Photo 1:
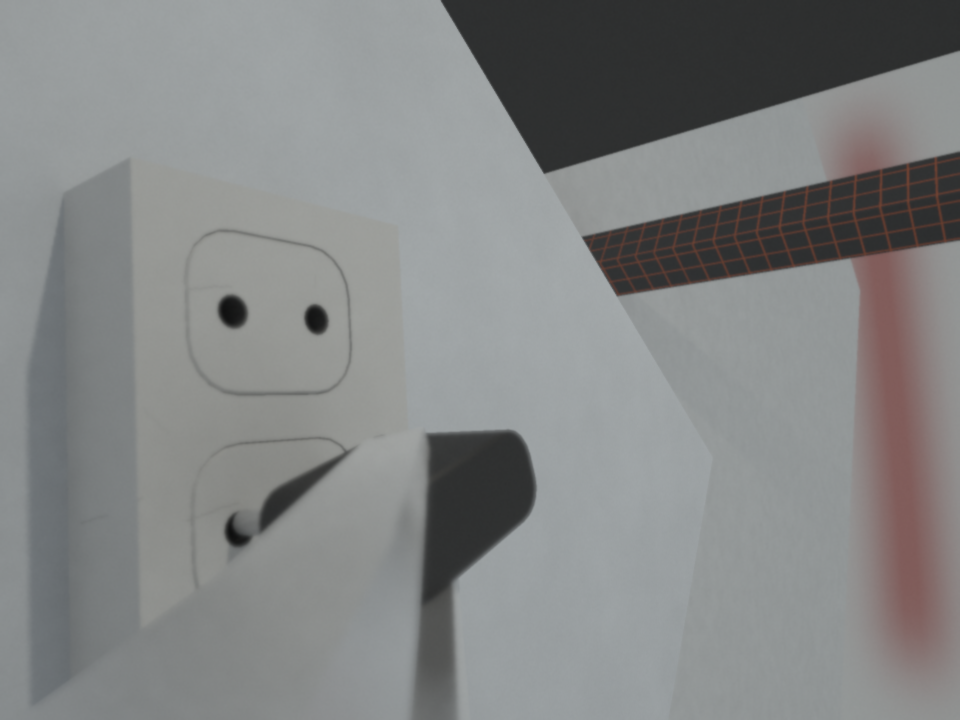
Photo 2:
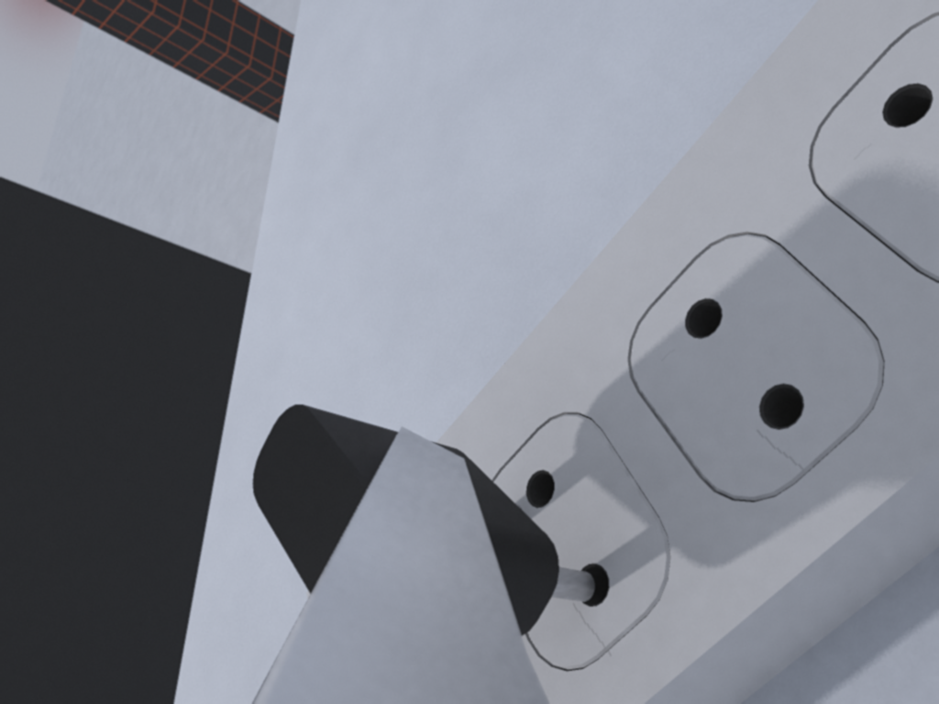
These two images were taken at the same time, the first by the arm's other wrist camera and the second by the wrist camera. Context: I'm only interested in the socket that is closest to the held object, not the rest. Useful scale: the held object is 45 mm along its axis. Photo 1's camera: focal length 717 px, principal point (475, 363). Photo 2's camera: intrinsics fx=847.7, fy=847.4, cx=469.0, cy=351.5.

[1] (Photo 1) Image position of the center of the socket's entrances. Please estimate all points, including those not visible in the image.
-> (284, 521)

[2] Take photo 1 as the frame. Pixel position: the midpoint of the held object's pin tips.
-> (284, 499)

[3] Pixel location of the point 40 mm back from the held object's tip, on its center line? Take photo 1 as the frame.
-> (451, 505)

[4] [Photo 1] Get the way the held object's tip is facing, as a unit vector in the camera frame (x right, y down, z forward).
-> [-0.79, 0.09, 0.60]

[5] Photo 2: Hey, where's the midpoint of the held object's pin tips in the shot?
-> (548, 549)

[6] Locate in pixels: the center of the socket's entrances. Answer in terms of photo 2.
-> (565, 534)

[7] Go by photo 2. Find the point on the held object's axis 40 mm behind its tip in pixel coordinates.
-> (341, 508)

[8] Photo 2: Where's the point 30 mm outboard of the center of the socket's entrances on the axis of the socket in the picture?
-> (419, 502)

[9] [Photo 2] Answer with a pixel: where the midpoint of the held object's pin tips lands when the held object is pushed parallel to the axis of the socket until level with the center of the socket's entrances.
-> (548, 550)

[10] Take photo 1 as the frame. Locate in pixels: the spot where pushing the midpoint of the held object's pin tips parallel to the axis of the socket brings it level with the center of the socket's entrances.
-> (284, 499)

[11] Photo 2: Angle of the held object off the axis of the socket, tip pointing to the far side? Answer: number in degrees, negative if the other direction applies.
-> 0

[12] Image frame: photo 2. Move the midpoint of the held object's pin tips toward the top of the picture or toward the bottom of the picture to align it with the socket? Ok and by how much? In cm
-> up, 0.3 cm

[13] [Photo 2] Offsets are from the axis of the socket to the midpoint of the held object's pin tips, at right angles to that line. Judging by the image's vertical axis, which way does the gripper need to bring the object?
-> Up

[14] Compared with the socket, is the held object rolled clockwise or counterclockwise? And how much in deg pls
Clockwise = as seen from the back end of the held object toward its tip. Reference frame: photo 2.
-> counterclockwise, 17°

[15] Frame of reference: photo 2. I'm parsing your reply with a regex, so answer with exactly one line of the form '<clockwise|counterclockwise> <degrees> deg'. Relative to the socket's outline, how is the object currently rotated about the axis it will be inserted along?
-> counterclockwise 17 deg

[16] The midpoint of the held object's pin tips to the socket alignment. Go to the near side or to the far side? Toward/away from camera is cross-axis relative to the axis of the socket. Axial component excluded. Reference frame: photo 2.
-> near side

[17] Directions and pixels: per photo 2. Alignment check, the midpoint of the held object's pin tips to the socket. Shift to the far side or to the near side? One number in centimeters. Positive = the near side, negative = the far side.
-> +0.3
